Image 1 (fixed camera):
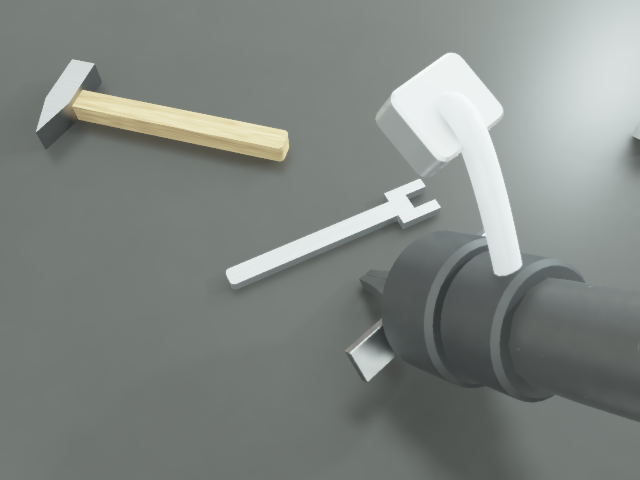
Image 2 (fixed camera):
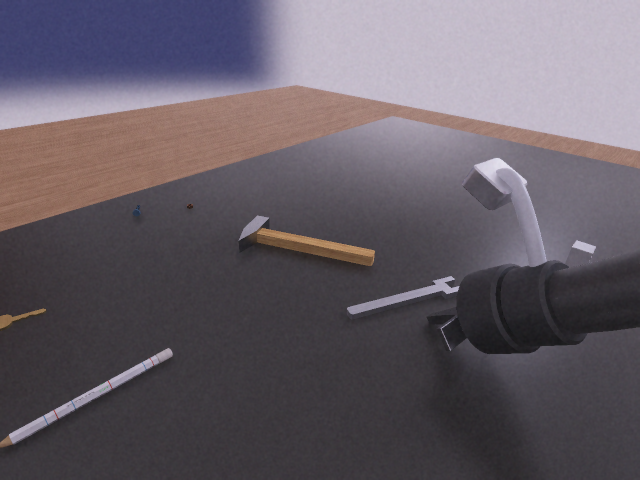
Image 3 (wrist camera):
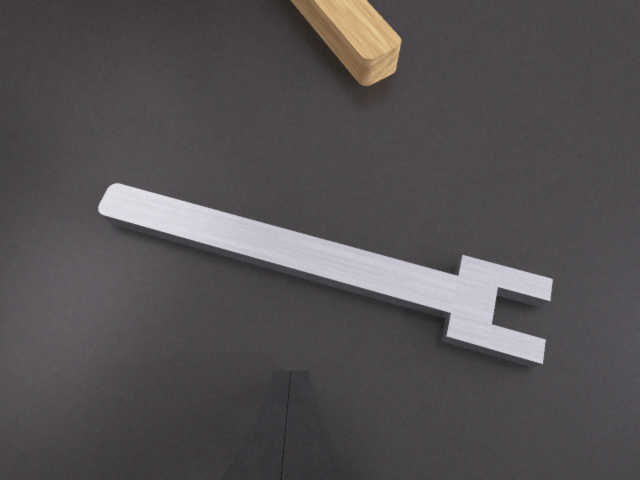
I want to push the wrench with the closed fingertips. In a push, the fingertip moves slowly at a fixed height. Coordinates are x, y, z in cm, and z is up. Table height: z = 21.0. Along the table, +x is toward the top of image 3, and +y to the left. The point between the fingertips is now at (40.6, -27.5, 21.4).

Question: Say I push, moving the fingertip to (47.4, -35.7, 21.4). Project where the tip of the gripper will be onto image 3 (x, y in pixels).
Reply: (510, 193)

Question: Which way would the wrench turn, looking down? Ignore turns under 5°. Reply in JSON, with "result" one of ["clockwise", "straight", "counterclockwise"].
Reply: {"result": "counterclockwise"}
